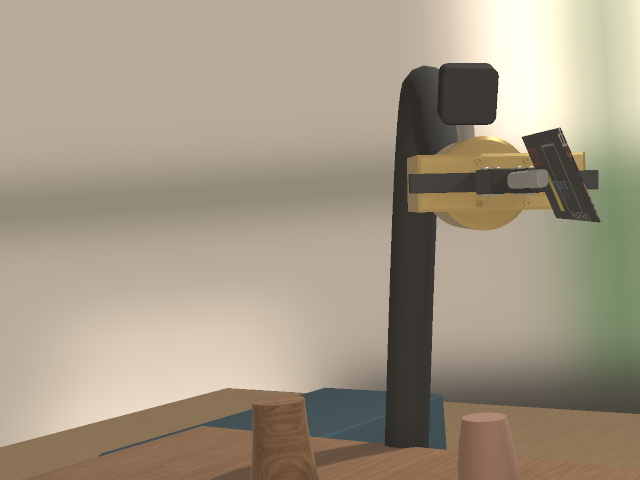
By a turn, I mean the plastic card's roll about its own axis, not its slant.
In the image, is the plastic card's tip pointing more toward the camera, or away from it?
toward

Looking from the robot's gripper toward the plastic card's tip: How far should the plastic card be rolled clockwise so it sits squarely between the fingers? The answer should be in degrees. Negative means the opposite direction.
-23

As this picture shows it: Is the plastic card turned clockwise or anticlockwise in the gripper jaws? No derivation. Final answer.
anticlockwise

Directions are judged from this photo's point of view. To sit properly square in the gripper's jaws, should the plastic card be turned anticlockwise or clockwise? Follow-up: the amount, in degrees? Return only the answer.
23° clockwise
